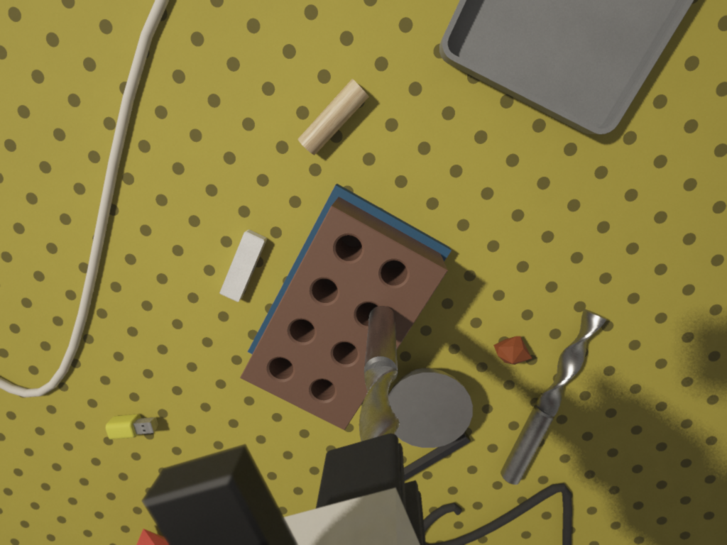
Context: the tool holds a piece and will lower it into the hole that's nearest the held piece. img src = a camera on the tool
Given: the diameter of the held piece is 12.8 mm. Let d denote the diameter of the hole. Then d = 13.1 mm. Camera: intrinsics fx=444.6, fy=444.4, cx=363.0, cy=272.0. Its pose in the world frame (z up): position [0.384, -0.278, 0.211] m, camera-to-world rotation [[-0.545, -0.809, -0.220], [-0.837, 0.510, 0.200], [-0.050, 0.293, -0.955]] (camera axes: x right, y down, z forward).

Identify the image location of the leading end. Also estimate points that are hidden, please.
x=382, y=316
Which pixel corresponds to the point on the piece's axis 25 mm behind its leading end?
x=381, y=338
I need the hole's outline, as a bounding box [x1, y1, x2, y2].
[355, 303, 381, 327]
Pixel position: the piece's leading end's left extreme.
x=371, y=316
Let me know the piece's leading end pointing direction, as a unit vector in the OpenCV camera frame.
[0.05, -0.29, 0.95]
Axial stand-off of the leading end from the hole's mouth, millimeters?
1 mm
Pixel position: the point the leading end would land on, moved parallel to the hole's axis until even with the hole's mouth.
x=382, y=315
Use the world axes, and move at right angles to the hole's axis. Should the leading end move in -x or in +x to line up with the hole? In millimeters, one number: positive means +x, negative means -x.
4
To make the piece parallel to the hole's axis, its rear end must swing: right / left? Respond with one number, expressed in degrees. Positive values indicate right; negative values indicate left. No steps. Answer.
0
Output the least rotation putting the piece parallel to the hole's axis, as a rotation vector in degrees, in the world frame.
[0, 0, 0]
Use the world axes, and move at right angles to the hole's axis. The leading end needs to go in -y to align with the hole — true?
No
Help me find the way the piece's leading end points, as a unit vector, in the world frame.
[0.00, 0.00, -1.00]
